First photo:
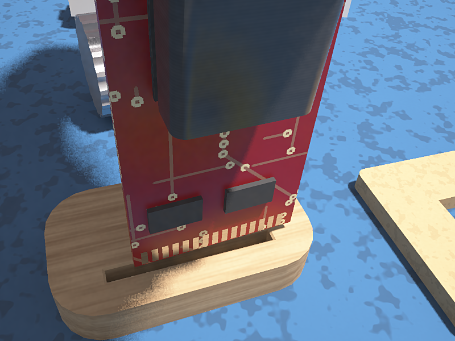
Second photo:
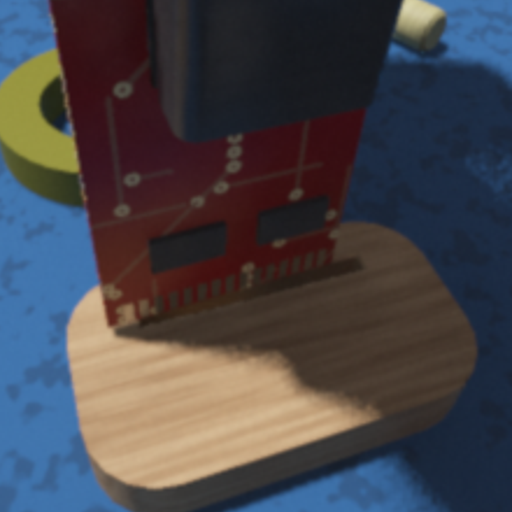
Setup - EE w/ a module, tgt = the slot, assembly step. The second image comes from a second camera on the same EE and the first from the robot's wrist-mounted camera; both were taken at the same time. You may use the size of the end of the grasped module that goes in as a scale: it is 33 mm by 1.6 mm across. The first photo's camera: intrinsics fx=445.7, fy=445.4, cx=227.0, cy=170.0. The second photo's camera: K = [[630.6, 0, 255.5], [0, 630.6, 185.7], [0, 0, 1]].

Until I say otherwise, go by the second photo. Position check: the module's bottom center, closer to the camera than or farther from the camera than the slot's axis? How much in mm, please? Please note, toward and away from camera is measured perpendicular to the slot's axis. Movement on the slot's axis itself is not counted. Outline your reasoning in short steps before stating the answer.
The second photo: bottom at (224, 290), slot at (255, 287)
The first photo: bottom at (215, 240), slot at (192, 253)
Let g be the gap along the axis, d the offset away from the second photo's camera, and s the offset to the right in the second photo
s ≈ -4.4 mm
In the second photo it looks -0.7 mm out along the axis: 0.6 g + 0.8 d + 0.03 s = -0.7
In the first photo it looks 2.5 mm out along the axis: 0.58 g - 0.81 d + 0.07 s = 2.5
Solving: g = 1.9 mm, d = -2.1 mm
Answer: closer, 2.1 mm

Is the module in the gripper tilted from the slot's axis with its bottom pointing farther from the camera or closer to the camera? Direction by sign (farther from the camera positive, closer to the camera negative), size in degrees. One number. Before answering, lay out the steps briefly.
If it were straight, the module would be seen about 36° from end-on
It's seen about 36° from end-on
Its rear end leans 36 - 36 = 0°
Answer: 0

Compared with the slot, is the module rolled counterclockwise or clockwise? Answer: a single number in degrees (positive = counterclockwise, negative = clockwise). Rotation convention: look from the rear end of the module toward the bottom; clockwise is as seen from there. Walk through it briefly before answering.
Across its bottom, its midline runs from (106, 324) to (328, 259)
Matched to the slot, that would run from (105, 319) to (330, 263)
So it's rolled about 3° counterclockwise
Answer: 3

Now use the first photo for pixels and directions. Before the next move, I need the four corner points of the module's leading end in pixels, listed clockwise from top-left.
(132, 261), (286, 217), (290, 222), (134, 267)

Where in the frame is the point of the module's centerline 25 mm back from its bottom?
(222, 146)

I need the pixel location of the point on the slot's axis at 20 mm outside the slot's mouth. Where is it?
(193, 183)

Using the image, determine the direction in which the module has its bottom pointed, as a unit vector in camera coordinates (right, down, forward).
[-0.06, 0.72, 0.69]

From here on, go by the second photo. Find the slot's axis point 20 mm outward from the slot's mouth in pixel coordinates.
(265, 189)

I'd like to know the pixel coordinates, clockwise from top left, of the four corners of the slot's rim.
(136, 309), (356, 254), (364, 268), (140, 325)

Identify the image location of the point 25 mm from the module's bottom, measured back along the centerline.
(230, 156)

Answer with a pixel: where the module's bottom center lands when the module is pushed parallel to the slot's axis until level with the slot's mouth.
(223, 297)

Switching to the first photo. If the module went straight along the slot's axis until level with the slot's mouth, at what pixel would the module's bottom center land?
(215, 246)

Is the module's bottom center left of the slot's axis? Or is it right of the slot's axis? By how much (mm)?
right, 4.5 mm

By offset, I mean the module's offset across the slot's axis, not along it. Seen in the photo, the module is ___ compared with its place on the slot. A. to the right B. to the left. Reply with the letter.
A
